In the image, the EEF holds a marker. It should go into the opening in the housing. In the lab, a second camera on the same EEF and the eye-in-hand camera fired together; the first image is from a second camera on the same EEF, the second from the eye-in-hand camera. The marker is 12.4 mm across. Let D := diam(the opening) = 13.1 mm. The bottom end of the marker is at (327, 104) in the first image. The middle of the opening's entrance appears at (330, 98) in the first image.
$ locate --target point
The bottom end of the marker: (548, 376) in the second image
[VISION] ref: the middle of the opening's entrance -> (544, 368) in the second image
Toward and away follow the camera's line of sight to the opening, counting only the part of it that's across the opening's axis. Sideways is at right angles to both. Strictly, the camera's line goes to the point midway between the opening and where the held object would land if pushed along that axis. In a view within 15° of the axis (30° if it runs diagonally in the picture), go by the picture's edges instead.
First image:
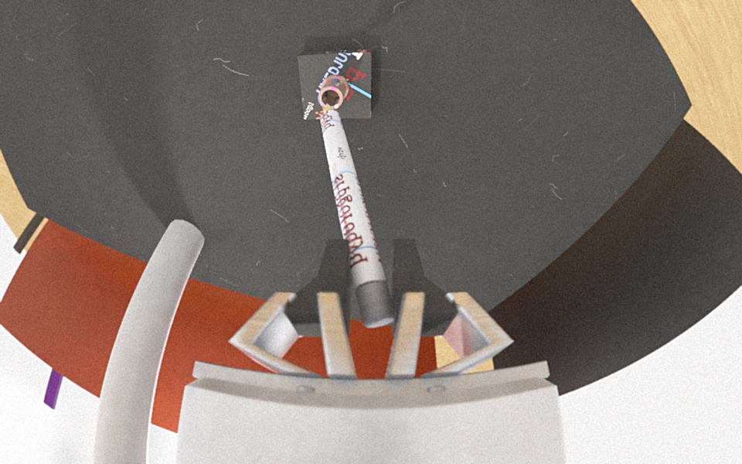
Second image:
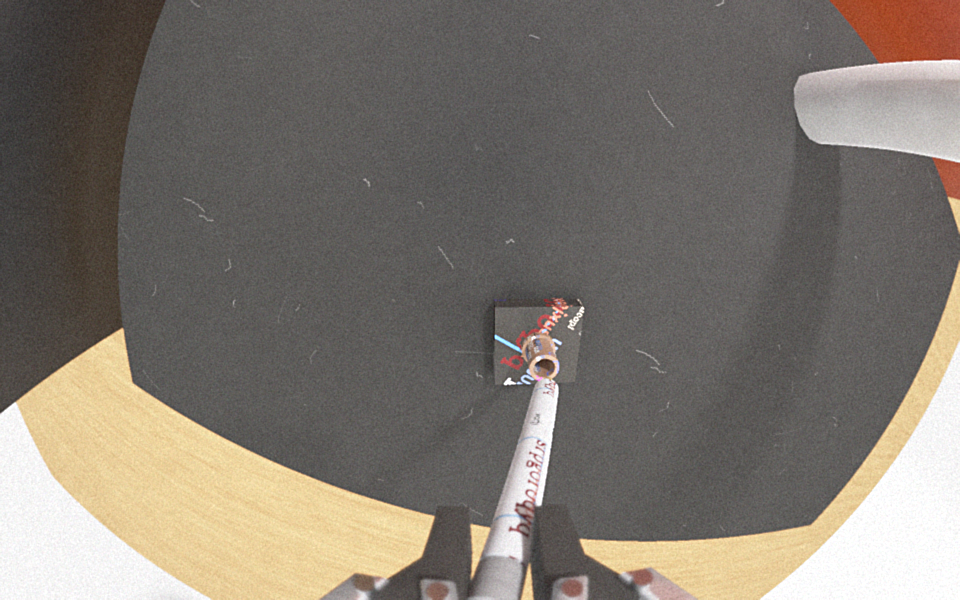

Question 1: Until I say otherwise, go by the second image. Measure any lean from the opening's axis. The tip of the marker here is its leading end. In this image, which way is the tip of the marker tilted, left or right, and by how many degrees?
Right, 11 degrees

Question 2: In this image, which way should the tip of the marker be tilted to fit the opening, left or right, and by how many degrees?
Left, 11 degrees

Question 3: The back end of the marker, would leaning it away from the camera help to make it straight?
Yes

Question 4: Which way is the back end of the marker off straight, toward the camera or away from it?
Toward the camera, by 14°.
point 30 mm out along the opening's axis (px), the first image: (323, 114)
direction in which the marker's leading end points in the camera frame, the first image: [-0.23, -0.82, 0.53]
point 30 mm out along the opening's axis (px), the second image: (553, 397)
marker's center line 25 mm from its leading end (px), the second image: (545, 395)
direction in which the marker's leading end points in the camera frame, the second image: [0.25, -0.17, 0.95]
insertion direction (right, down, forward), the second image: [0.00, -0.34, 0.94]
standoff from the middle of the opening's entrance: 10 mm
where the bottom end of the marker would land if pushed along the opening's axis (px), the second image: (545, 366)
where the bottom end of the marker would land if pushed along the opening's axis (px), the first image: (329, 99)
